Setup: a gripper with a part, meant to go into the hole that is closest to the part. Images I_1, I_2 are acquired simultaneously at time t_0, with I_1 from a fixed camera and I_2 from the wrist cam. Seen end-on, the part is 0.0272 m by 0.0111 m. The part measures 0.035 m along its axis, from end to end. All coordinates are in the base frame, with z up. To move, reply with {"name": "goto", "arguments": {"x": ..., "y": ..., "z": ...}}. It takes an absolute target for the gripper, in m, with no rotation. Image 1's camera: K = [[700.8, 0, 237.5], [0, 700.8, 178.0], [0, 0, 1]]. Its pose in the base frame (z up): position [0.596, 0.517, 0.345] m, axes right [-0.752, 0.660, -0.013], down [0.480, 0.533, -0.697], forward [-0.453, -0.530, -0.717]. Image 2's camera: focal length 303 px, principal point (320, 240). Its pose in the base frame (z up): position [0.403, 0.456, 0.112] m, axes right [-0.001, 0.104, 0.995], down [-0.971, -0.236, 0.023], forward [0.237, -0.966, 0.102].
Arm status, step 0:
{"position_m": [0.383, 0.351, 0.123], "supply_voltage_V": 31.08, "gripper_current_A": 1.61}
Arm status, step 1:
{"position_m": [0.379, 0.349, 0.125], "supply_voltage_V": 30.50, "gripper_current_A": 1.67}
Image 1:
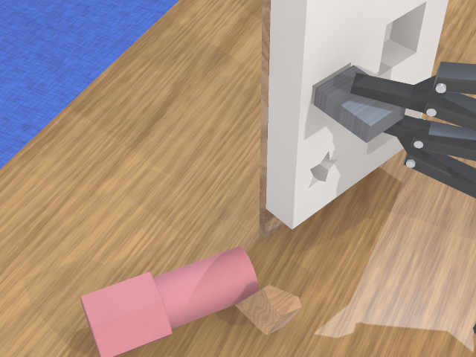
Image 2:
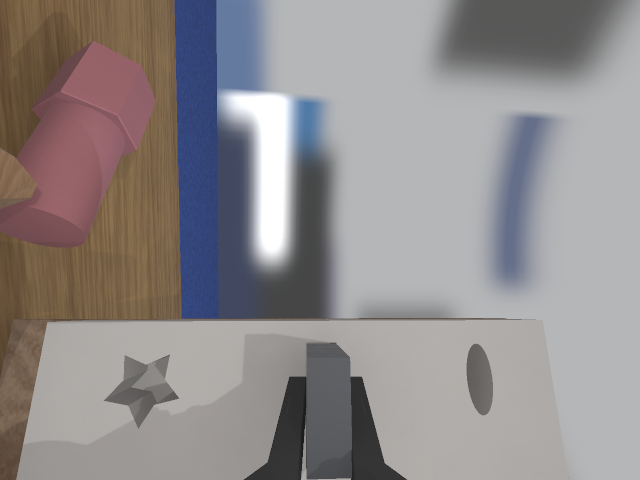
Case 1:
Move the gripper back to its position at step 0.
{"name": "goto", "arguments": {"x": 0.383, "y": 0.351, "z": 0.123}}
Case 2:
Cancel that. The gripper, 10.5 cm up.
{"name": "goto", "arguments": {"x": 0.379, "y": 0.349, "z": 0.230}}
